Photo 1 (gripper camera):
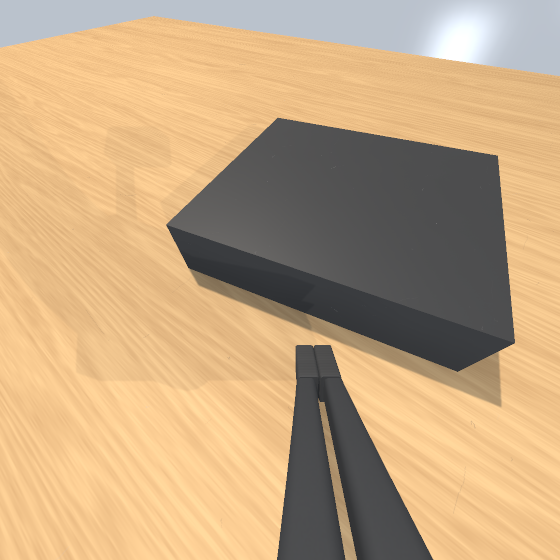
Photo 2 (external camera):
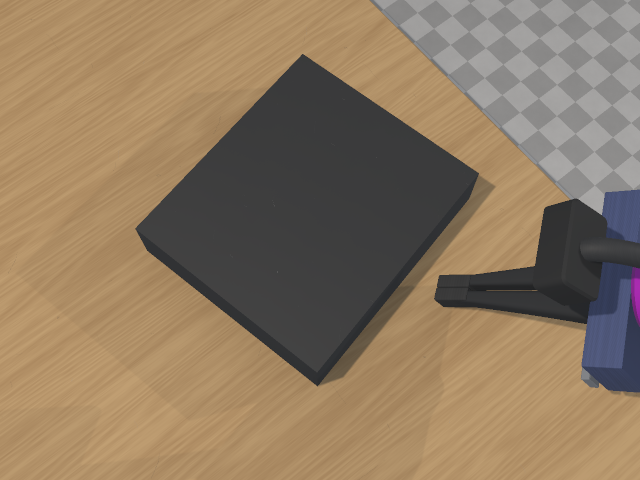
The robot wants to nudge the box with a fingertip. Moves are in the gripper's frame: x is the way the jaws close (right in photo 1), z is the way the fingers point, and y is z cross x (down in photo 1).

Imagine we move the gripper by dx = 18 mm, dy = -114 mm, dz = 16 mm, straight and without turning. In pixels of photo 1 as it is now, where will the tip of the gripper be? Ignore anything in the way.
(349, 143)

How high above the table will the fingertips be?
89 mm

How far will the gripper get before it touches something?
About 30 mm
